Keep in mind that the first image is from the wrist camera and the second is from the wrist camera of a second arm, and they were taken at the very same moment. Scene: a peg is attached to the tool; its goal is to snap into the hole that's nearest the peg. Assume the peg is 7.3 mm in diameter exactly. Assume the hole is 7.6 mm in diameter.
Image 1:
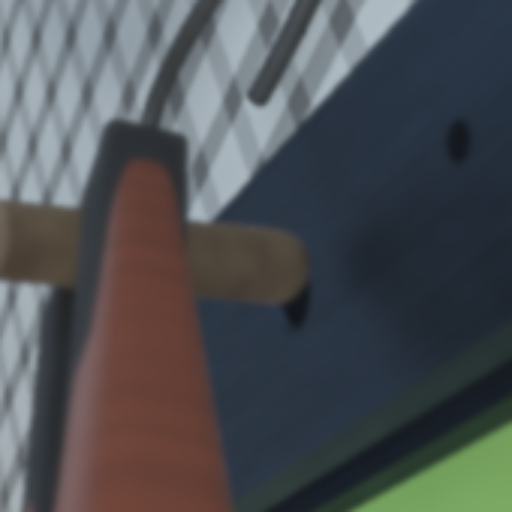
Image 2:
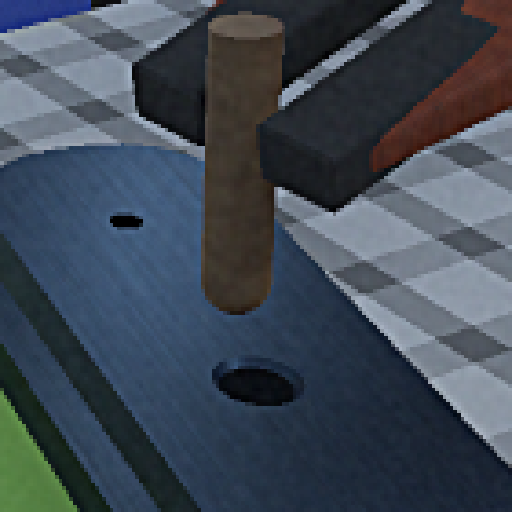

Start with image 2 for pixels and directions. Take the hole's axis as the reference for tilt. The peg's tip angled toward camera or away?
toward
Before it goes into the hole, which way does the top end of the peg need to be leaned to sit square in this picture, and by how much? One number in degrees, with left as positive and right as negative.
-5°
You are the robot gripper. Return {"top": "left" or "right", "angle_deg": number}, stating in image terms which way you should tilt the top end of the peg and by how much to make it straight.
{"top": "right", "angle_deg": 5}
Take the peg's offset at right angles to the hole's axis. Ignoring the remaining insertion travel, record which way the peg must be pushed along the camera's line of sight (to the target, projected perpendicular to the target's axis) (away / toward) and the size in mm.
Toward, 8.6 mm
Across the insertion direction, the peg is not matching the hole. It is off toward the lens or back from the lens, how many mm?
Back from the lens, 8.6 mm.
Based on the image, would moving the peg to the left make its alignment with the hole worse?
Yes
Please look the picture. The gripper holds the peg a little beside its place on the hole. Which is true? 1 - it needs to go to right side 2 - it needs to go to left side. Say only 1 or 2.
1
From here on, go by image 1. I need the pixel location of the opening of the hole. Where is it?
[289, 290]
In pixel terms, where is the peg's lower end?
[304, 269]
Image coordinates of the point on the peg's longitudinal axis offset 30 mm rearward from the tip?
[15, 241]
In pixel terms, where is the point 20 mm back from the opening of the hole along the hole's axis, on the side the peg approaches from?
[107, 290]
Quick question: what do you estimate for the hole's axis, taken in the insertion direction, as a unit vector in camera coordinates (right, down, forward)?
[0.90, 0.00, 0.43]
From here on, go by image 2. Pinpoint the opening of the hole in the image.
[257, 380]
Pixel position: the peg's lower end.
[235, 310]
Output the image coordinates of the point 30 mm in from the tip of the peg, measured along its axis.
[245, 44]
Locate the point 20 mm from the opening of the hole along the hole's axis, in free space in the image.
[282, 211]
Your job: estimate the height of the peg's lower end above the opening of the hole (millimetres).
2.9 mm
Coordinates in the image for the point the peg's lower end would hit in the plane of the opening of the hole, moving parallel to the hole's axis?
[231, 333]
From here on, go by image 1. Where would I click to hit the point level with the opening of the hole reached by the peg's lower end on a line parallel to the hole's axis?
[330, 269]
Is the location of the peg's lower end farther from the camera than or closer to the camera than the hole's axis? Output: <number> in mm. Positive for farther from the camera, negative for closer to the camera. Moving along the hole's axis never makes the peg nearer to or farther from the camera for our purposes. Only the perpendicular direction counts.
-9.0
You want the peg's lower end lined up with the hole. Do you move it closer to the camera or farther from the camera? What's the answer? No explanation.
farther
